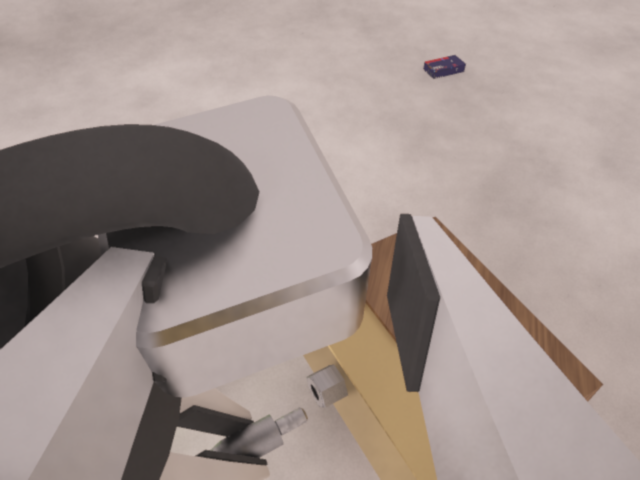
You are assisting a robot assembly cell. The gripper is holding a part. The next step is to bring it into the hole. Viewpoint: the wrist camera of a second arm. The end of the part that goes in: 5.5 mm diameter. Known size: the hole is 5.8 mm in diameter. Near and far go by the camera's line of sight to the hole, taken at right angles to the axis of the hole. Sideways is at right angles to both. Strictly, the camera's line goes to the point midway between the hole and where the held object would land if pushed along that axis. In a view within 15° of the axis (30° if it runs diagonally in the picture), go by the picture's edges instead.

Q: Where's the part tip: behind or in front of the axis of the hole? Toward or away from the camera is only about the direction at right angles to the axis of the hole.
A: Behind

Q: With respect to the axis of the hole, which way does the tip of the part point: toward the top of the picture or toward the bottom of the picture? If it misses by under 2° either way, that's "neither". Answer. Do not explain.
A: neither

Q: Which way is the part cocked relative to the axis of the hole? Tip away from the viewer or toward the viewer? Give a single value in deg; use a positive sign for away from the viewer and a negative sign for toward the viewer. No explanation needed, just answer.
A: -3

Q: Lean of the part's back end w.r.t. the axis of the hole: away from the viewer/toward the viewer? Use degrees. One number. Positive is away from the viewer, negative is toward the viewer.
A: 3

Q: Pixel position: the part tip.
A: [305, 413]

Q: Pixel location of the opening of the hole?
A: [314, 392]

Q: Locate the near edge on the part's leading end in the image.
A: [305, 413]

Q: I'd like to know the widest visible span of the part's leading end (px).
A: 12

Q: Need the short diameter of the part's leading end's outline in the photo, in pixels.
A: 2

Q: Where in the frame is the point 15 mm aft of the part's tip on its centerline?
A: [265, 435]

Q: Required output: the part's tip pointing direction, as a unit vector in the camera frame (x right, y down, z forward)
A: [0.87, -0.38, 0.31]

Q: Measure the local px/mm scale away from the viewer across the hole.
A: 0.7

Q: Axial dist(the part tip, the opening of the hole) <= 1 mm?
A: No

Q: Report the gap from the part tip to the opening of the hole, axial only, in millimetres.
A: 4.3

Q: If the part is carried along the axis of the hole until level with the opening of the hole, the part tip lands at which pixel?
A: [315, 407]
